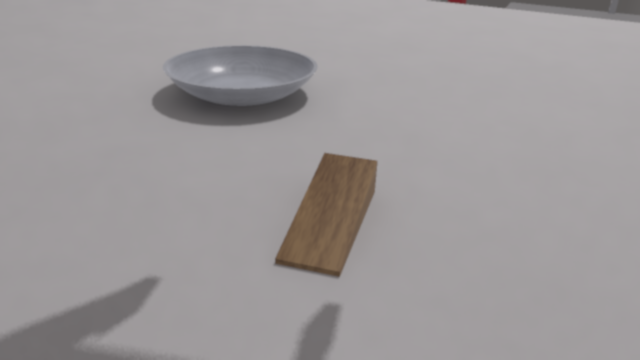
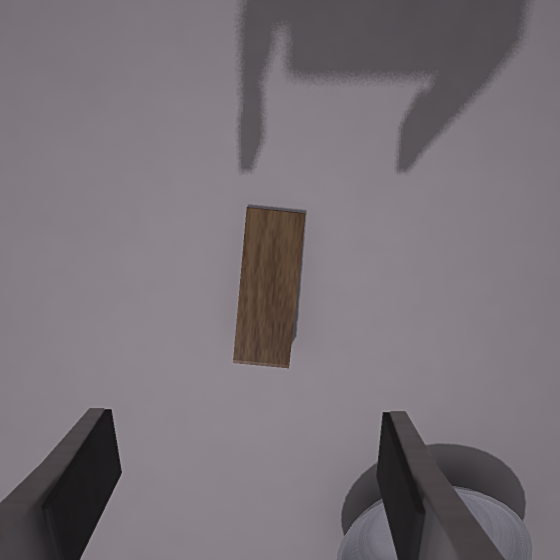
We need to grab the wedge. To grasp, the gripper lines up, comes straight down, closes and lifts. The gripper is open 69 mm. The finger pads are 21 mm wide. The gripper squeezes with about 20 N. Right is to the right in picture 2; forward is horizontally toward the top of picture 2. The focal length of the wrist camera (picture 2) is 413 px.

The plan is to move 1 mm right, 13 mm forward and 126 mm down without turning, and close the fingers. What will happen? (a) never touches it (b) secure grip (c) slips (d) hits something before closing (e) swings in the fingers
b

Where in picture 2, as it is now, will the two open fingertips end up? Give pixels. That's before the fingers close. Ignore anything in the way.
(205, 258) and (333, 258)

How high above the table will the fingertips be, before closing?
6 mm
